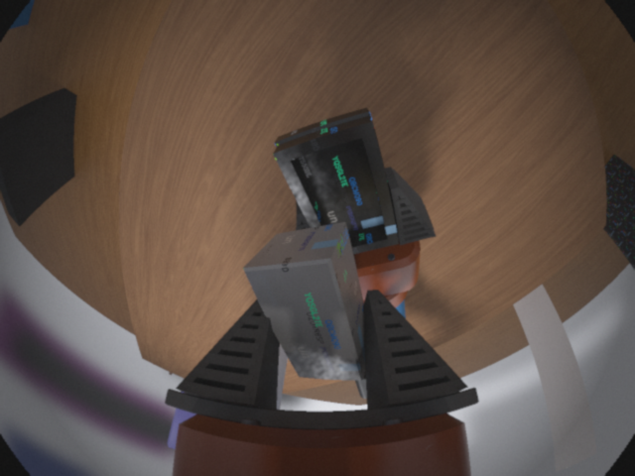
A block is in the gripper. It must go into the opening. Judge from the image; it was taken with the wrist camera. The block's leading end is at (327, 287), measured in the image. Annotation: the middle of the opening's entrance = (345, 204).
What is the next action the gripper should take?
Swing the block's rear end 11° right and 19° away from the camera, pivoting on its leading end. Shift the block 9.3 mm right and 17.4 mm towards the camera. Then slide it straight in.
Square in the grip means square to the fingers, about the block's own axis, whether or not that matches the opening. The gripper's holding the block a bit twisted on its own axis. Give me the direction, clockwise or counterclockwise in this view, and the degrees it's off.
Counterclockwise, 15°
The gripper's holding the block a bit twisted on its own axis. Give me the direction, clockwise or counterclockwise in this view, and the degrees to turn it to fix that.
Clockwise, 15°
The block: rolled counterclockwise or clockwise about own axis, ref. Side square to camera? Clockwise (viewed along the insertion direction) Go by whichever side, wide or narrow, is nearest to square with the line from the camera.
counterclockwise
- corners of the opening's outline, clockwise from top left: (290, 160), (362, 138), (387, 239), (333, 251)
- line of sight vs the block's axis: 39°
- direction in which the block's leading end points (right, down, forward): [0.25, -0.41, 0.88]
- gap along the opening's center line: 38.3 mm
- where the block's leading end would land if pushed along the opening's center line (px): (328, 230)
